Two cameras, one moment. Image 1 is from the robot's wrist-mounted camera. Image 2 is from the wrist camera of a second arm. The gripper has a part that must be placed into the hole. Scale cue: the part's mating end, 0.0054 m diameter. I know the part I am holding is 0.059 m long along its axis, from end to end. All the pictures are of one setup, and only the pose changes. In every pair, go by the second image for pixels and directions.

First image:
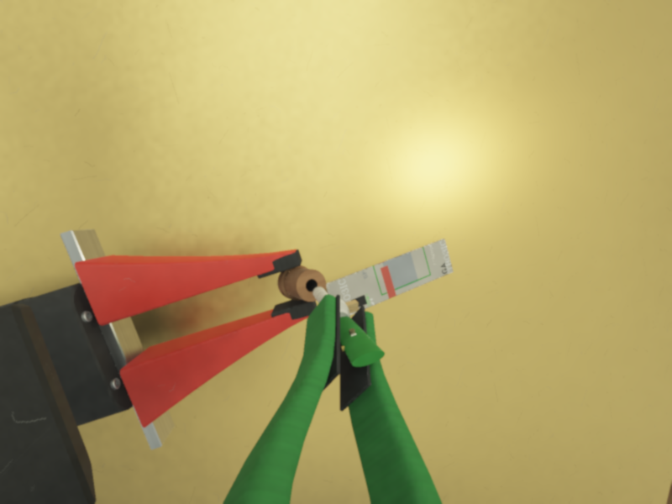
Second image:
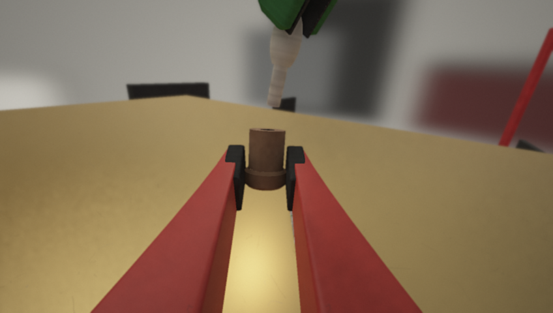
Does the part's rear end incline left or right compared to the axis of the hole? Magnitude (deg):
8.5° right
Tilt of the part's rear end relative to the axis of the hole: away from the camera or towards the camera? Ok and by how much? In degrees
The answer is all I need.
13.8° towards
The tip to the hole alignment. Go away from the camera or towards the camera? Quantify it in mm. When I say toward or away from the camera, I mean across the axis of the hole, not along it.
1.6 mm away

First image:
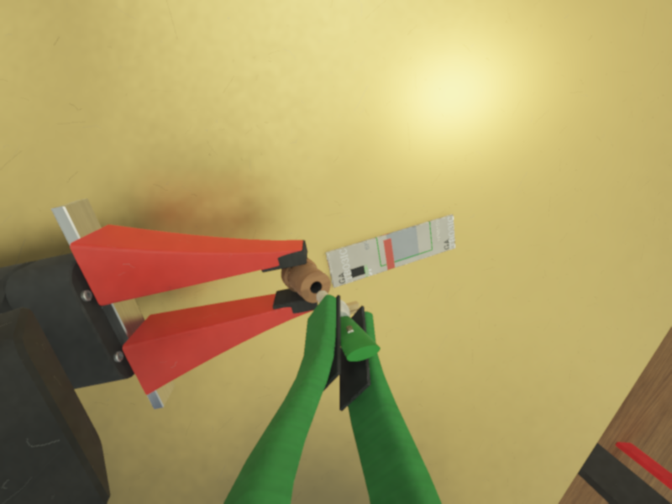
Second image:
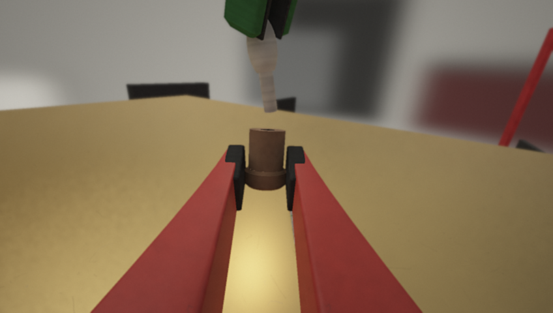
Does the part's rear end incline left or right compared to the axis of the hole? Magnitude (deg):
10.7° left
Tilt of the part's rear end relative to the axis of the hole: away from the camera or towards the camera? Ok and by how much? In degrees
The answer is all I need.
12.0° towards
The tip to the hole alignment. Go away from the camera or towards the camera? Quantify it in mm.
0.9 mm away
